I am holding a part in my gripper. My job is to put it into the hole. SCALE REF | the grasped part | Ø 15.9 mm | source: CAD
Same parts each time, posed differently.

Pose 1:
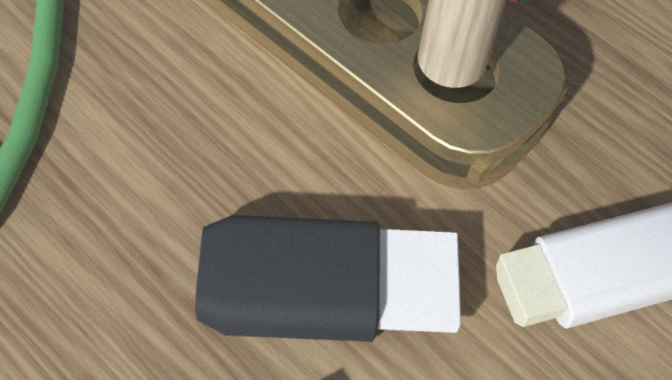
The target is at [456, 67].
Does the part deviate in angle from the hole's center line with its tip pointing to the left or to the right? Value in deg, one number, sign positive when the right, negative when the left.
0
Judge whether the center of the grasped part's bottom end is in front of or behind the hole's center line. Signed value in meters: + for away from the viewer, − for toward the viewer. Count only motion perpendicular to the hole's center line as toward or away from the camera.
0.000

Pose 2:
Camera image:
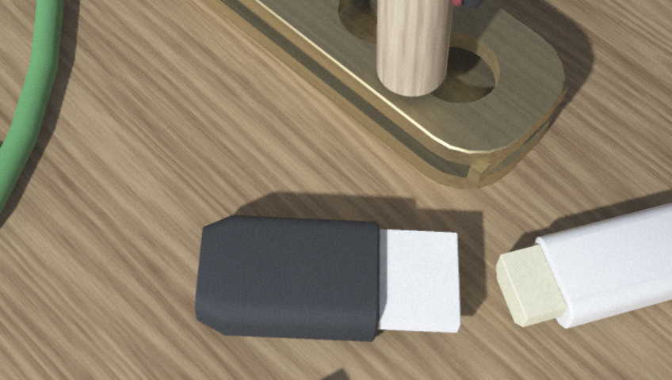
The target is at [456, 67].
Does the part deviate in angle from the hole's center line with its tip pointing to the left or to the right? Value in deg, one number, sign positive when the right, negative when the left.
5
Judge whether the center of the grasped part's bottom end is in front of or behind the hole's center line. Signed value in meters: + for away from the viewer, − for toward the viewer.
-0.005

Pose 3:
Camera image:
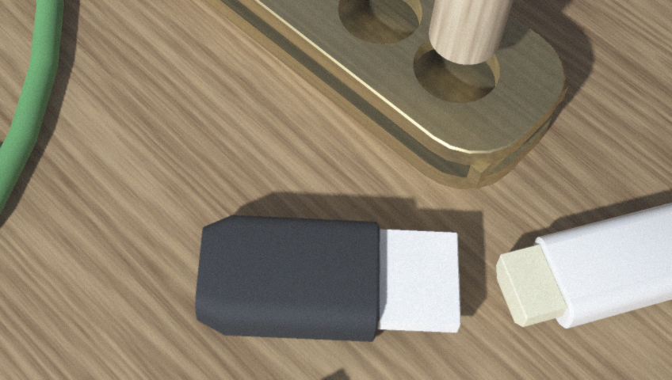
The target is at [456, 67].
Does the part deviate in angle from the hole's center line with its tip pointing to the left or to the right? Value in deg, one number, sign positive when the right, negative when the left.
0
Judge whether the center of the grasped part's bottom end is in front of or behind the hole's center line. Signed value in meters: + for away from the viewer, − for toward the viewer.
0.000

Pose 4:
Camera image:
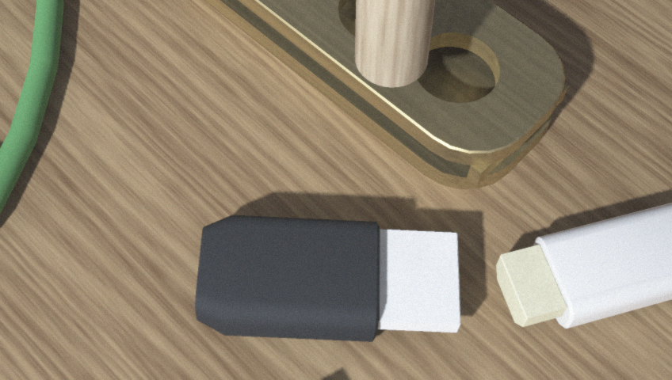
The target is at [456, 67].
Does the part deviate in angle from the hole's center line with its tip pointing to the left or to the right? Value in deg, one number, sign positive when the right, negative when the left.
3
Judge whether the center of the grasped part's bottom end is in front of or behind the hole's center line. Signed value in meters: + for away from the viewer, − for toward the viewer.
-0.010

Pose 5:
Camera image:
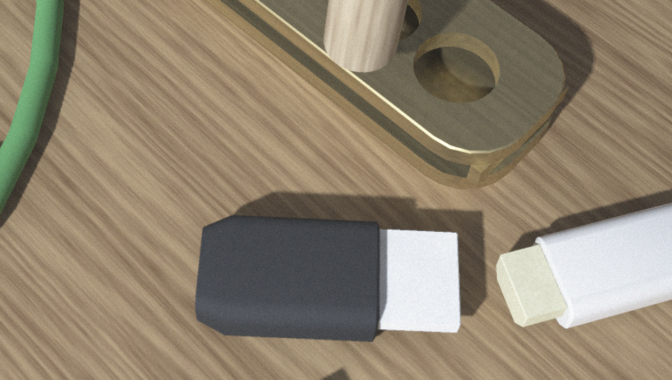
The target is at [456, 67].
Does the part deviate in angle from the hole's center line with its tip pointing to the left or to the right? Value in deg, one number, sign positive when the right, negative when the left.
-3
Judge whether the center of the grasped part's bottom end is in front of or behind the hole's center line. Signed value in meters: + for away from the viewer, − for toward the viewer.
-0.009
